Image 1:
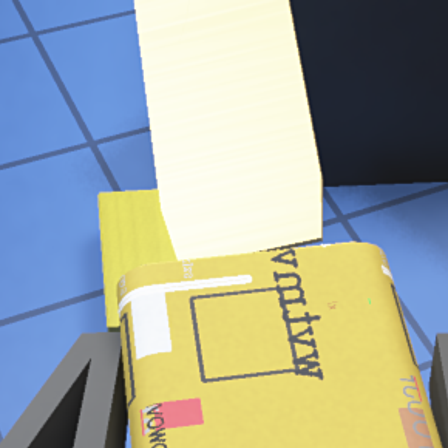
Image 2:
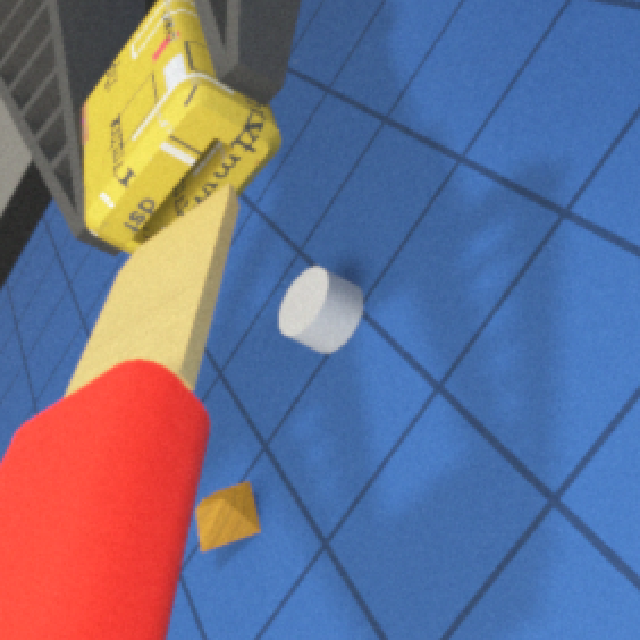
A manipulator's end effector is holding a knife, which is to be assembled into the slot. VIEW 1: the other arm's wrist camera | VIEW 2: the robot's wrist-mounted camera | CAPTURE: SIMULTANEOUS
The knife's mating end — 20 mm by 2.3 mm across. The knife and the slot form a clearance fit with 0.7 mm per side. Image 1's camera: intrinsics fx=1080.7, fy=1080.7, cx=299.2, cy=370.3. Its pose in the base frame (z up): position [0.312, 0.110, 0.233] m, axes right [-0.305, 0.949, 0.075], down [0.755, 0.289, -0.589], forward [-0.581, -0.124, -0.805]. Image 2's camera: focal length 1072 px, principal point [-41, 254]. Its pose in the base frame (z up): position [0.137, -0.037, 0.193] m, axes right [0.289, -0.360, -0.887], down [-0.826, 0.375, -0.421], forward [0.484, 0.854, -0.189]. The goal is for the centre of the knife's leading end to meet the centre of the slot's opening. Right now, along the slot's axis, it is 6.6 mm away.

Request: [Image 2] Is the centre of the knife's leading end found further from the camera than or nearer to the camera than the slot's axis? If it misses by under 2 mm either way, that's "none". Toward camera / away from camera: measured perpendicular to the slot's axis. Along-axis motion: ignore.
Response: none
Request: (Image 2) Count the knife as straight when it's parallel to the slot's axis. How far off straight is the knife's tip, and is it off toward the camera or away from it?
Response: 11°, away from the camera
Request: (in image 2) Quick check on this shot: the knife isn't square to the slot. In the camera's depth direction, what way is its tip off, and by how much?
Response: Away from the camera, 11°
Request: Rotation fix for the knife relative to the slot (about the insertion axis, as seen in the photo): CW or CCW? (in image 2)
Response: CCW
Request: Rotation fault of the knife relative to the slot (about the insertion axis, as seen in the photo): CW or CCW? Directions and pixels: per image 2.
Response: CW
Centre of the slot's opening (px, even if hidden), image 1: [258, 295]
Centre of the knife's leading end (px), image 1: [251, 254]
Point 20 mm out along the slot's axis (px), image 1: [235, 177]
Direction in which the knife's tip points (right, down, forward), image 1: [0.16, 0.93, -0.34]
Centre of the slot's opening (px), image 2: [181, 195]
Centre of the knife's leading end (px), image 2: [185, 218]
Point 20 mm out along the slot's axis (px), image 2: [194, 270]
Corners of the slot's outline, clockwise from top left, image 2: [214, 137], [234, 148], [150, 249], [131, 239]
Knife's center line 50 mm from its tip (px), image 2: [121, 399]
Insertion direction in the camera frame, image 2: [0.08, -0.56, 0.82]
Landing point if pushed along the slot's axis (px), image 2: [181, 195]
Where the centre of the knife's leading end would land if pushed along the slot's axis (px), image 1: [259, 295]
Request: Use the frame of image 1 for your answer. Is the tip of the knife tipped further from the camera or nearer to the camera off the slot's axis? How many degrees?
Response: Further, 16°
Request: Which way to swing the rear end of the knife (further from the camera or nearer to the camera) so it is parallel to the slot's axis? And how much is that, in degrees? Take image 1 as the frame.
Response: Further, 16°
